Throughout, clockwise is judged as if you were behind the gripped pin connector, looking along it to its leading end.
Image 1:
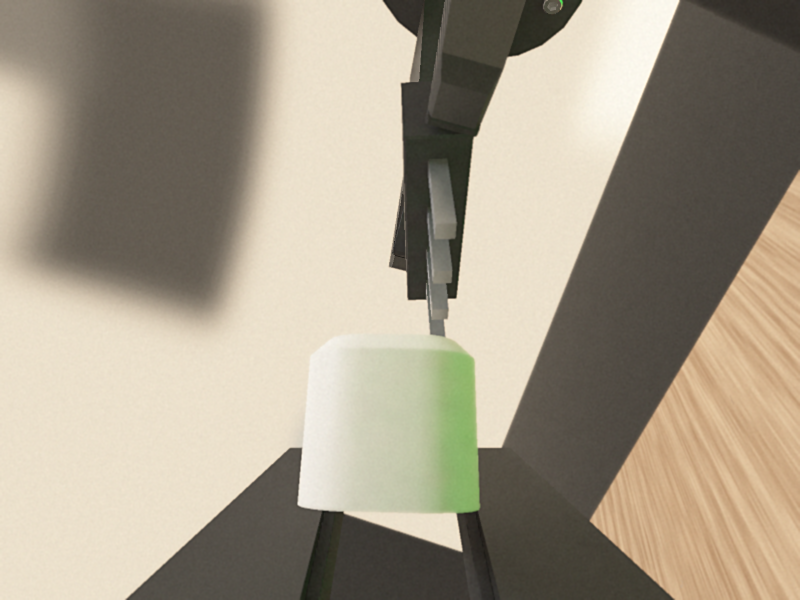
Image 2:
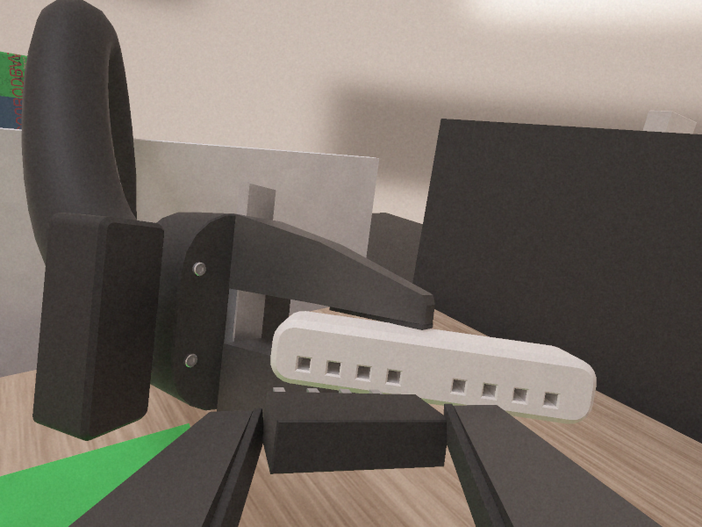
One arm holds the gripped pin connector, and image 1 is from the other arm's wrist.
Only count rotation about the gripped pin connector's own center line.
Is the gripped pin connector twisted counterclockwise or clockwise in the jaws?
clockwise
